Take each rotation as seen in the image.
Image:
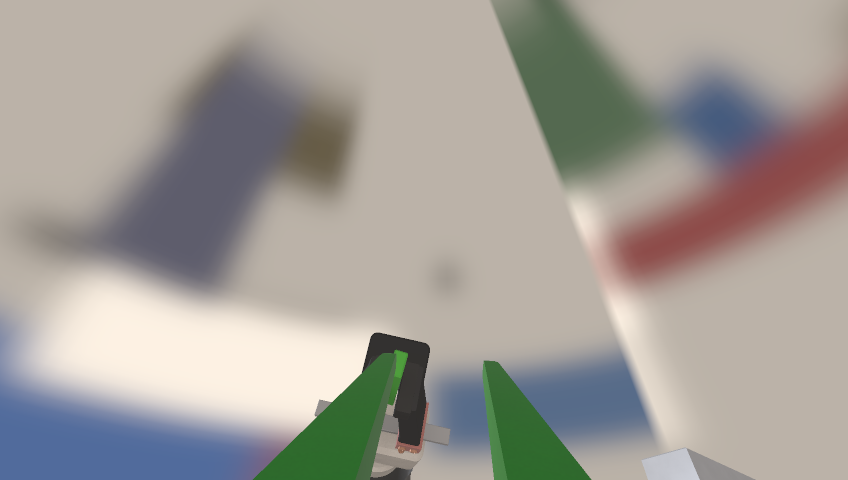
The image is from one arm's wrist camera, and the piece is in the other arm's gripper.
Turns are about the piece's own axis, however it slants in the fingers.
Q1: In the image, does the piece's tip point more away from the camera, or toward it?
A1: Toward
